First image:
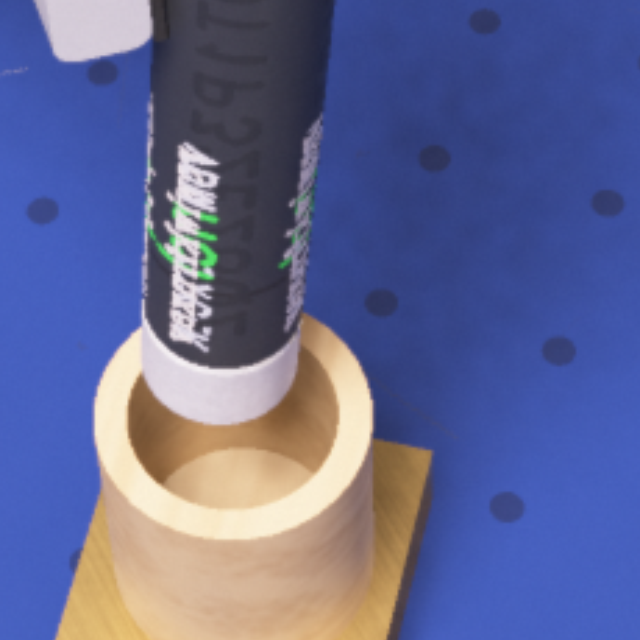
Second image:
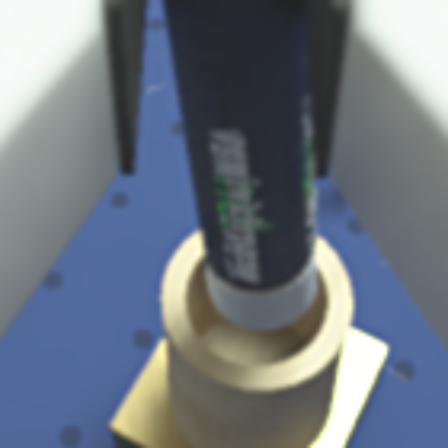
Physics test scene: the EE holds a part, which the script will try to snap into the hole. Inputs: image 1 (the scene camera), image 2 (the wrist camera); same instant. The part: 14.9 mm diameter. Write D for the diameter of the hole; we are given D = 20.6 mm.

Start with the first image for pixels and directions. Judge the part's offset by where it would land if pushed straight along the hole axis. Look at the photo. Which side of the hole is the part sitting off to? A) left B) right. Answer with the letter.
A
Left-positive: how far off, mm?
0.9 mm
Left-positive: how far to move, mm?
-0.9 mm
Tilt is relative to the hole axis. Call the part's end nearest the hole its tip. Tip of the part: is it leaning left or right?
Left.
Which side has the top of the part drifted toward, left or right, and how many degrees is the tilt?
Right, 5°
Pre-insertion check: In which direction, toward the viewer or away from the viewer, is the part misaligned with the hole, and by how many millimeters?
Away from the viewer, 1.7 mm
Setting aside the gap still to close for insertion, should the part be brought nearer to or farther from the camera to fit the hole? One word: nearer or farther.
nearer
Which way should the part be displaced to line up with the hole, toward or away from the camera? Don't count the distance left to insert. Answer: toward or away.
toward
